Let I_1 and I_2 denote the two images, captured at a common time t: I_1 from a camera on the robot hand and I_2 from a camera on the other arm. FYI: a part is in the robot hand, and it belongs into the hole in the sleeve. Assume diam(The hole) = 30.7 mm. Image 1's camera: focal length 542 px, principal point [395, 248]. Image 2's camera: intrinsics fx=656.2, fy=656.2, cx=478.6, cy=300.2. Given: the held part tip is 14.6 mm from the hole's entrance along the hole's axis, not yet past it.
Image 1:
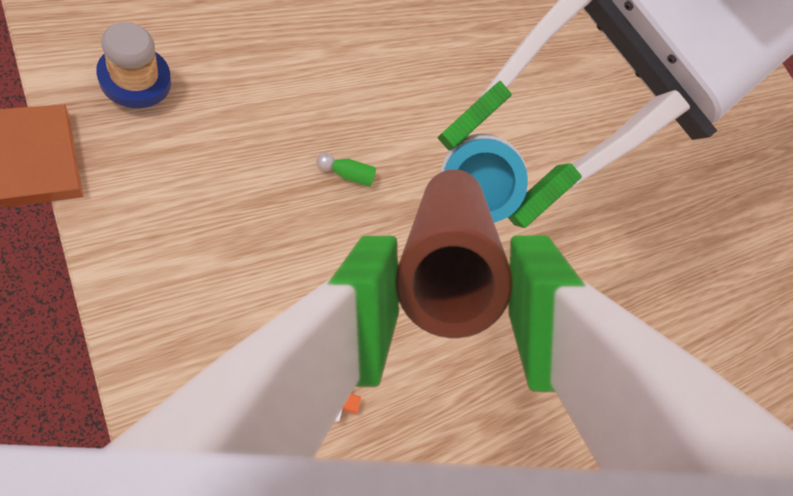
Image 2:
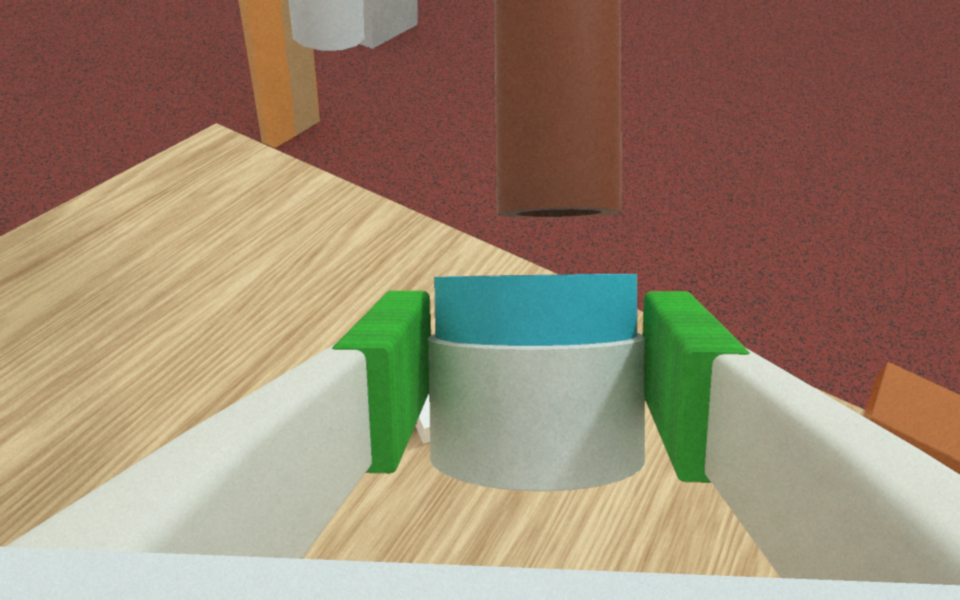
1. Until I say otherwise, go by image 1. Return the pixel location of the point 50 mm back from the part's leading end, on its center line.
[453, 219]
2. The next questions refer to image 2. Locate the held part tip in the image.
[558, 213]
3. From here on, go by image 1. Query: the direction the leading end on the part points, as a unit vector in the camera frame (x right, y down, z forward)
[0.10, -0.25, 0.96]
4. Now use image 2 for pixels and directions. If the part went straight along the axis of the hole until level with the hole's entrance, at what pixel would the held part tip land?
[559, 274]
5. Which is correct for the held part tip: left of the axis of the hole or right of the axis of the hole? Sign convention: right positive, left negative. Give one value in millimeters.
+6
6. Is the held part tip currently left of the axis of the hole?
No
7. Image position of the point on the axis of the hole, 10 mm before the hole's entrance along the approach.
[533, 228]
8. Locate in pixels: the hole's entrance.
[534, 275]
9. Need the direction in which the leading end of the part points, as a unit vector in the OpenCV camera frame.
[0.01, 1.00, 0.04]
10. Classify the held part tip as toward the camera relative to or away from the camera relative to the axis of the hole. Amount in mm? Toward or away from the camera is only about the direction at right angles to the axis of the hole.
Away, 16 mm
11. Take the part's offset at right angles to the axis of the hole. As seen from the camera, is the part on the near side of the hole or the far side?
far
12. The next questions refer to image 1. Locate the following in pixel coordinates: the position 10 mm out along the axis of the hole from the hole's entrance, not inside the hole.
[485, 185]
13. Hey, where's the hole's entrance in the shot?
[484, 182]
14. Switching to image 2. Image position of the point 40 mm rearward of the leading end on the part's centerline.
[557, 42]
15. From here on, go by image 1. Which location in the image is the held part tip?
[453, 199]
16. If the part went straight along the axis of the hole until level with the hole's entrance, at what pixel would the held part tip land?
[453, 195]
